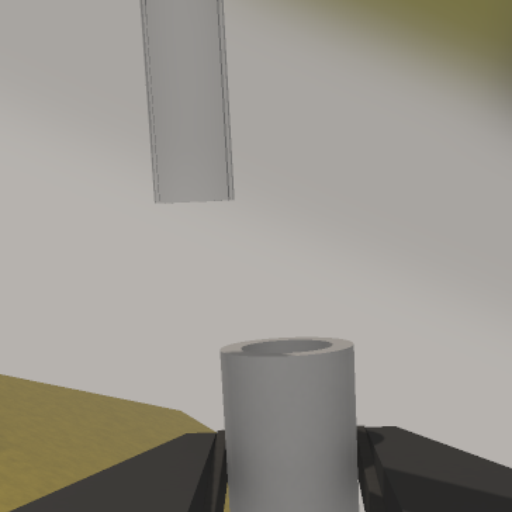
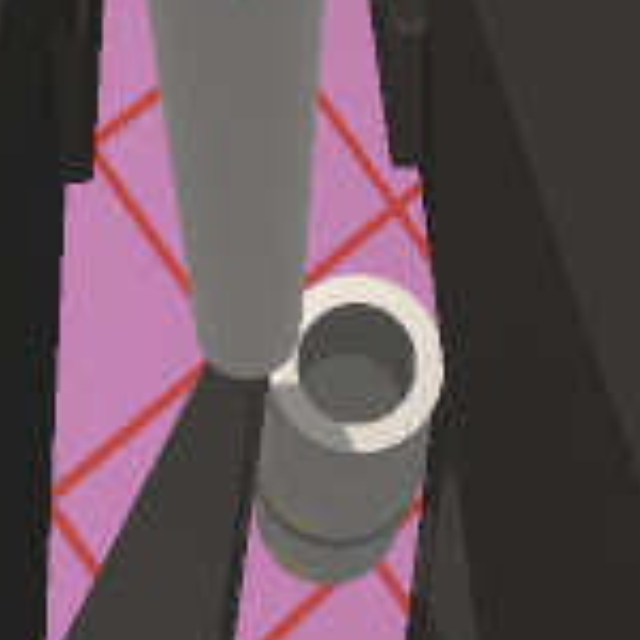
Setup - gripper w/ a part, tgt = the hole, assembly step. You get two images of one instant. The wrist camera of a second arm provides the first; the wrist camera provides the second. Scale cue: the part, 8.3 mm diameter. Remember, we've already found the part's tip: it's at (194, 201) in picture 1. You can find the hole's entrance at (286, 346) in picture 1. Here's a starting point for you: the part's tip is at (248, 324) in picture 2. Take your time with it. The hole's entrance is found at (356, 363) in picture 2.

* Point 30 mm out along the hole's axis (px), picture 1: (273, 52)
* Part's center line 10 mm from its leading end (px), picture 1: (188, 101)
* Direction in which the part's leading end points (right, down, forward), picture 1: [0.04, 0.98, 0.21]
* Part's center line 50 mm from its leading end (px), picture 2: (243, 204)
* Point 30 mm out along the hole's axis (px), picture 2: (367, 306)
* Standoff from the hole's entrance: 15.6 mm
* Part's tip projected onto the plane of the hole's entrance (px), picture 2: (249, 353)
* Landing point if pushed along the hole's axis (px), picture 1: (204, 350)
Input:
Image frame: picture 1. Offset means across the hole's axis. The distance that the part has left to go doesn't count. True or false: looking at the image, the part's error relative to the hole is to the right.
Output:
False
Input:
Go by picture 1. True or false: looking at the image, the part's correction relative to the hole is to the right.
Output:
True
